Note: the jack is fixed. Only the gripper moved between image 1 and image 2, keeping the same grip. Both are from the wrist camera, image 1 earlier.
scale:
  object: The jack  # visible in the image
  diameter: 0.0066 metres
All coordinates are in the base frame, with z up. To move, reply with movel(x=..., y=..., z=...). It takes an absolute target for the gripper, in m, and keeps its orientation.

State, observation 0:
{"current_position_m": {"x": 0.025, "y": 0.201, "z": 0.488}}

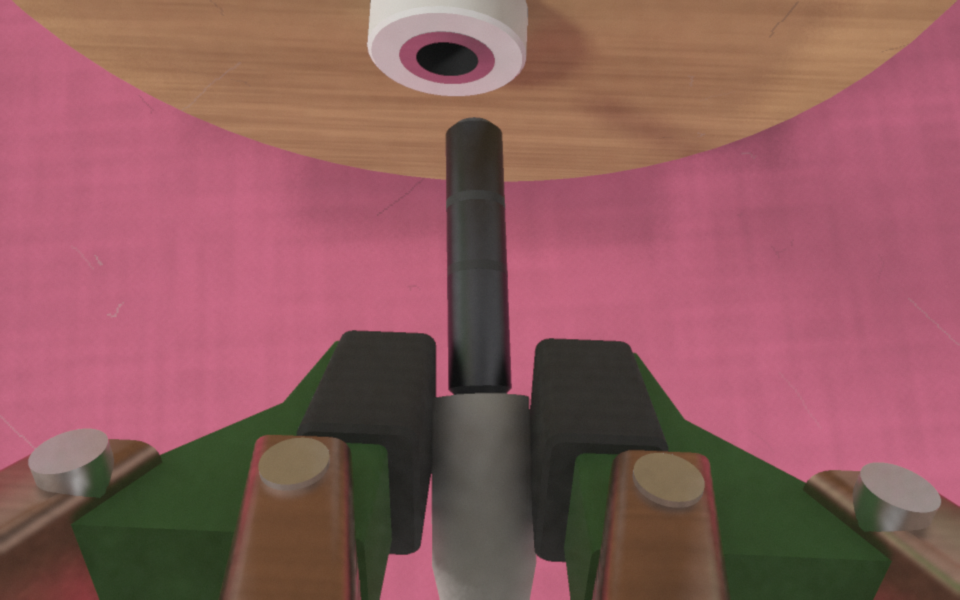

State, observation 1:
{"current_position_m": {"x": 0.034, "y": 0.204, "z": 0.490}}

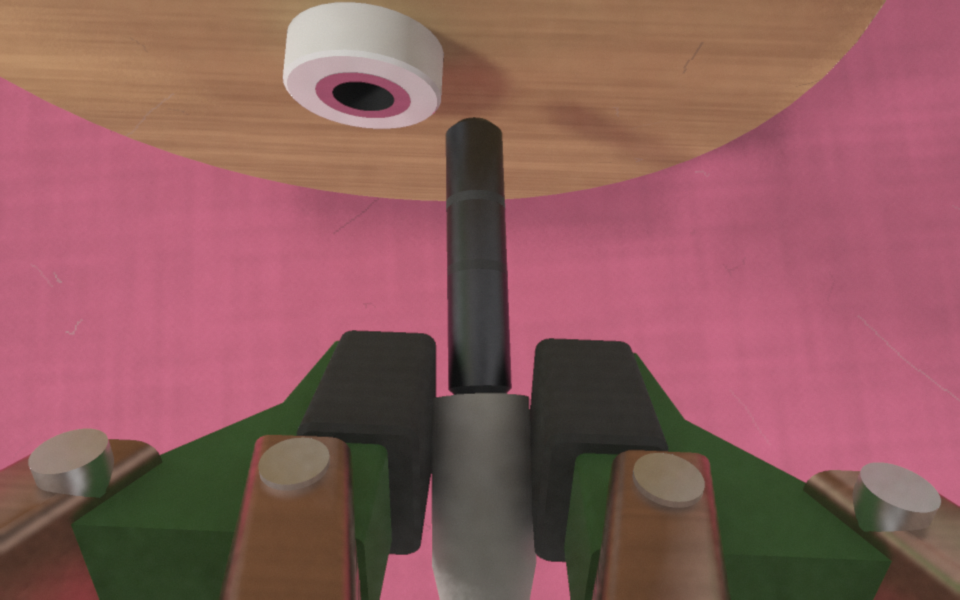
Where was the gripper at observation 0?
{"x": 0.025, "y": 0.201, "z": 0.488}
